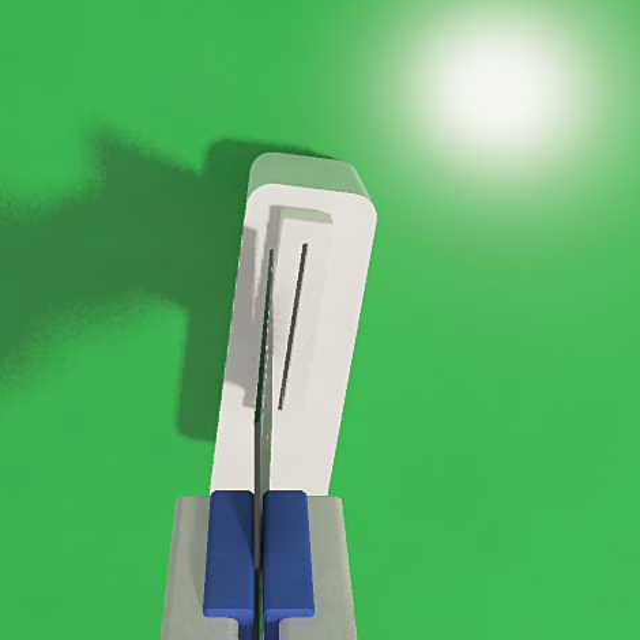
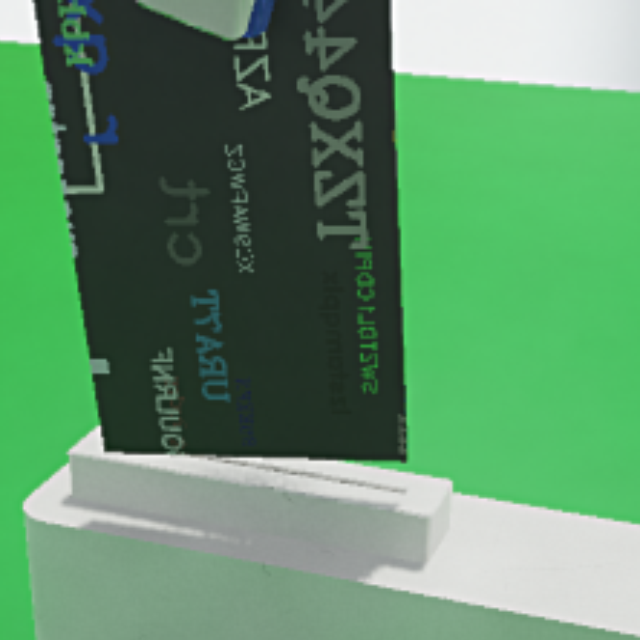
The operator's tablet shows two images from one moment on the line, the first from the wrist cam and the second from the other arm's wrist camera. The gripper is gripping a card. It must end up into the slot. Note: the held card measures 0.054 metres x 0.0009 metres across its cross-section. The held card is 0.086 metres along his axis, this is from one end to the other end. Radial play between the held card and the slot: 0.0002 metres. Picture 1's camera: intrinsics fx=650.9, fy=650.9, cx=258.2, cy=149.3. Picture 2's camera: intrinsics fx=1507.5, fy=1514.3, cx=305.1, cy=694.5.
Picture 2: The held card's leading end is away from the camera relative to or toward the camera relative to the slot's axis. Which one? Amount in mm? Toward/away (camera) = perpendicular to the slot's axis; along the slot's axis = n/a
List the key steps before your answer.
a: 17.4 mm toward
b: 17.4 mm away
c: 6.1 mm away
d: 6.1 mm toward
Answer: Picture 2: tip at (253, 457), slot at (257, 465)
Picture 1: tip at (271, 339), slot at (292, 330)
Let g be the gap along the axis, d the offset away from picture 2's camera, and s the offset to the right in picture 2
s ≈ -0.8 mm
In picture 2 it looks 1.4 mm out along the axis: 0.91 g + 0.42 d = 1.4
In picture 1 it looks -6.2 mm across the axis (right is positive): 0.99 d + 0.17 s = -6.2
Solving: g = 4.4 mm, d = -6.1 mm
So: d

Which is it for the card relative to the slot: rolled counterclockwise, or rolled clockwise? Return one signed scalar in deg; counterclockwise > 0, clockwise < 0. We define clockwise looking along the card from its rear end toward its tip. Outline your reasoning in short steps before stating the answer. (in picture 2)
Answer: Across its tip, its midline runs from (112, 452) to (399, 461)
Matched to the slot, that would run from (119, 445) to (395, 470)
So it's rolled about 7° counterclockwise
So: 7

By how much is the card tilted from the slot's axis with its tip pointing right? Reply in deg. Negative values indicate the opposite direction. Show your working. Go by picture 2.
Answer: Tip at (253, 457)
50 mm back along its center line: (223, 158)
If it were straight, that would be at (253, 157)
The difference has a component of 29.6 px left
At about 6.51 px/mm, that's 29.6 / 6.51 = 4.5 mm
Its rear end leans asin(4.5 / 50) = 5° that way, so its tip points right
So: 5

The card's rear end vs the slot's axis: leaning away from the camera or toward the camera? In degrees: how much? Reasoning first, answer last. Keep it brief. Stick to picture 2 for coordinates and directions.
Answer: If it were straight, the card would be seen about 65° from end-on
It's seen about 65° from end-on
Its rear end leans 65 - 65 = 0°
So: 0°
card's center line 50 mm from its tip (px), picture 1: (264, 444)
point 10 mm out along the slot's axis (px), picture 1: (293, 348)
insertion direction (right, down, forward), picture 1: [0.02, -0.24, 0.97]
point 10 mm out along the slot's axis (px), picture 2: (257, 412)
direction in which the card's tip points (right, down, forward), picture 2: [0.07, 0.83, 0.56]
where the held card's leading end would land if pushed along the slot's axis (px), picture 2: (253, 480)
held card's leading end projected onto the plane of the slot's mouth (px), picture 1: (271, 332)

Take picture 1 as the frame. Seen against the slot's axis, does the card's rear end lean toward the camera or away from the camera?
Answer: toward

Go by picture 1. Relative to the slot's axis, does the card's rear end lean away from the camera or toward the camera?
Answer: toward
